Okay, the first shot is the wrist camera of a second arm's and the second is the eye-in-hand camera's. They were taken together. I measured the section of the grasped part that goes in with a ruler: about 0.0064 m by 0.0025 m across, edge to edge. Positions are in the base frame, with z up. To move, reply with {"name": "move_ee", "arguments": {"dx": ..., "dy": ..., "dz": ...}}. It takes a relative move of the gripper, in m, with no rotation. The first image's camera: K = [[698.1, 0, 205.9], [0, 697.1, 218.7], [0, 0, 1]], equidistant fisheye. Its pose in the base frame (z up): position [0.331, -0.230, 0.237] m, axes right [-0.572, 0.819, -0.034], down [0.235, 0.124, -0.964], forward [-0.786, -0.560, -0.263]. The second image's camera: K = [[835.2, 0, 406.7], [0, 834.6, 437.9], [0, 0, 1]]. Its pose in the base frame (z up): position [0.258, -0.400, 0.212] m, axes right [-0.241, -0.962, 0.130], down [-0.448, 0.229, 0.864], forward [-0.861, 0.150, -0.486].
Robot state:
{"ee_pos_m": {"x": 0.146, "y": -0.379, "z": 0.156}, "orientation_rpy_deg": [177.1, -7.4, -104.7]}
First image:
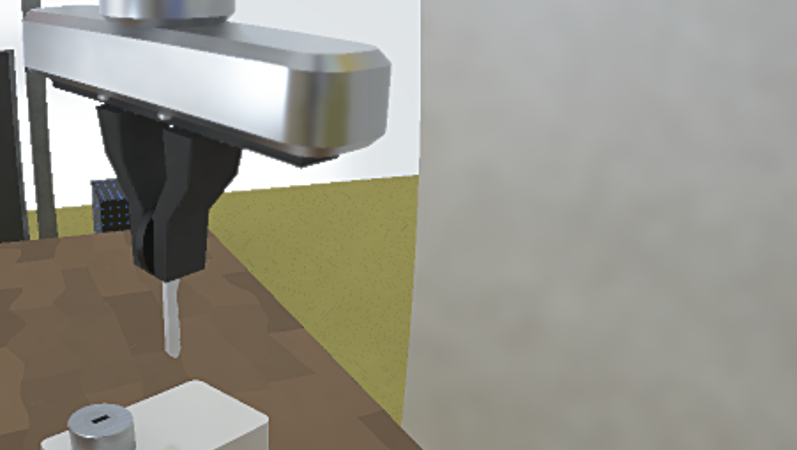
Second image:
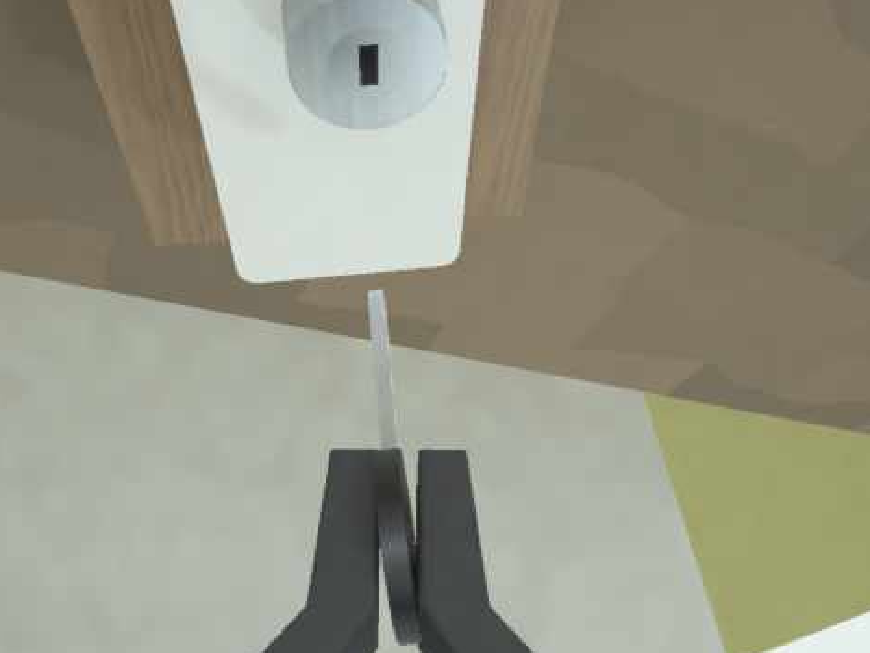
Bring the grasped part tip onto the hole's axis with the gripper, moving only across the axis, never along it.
{"name": "move_ee", "arguments": {"dx": 0.033, "dy": -0.010, "dz": 0.000}}
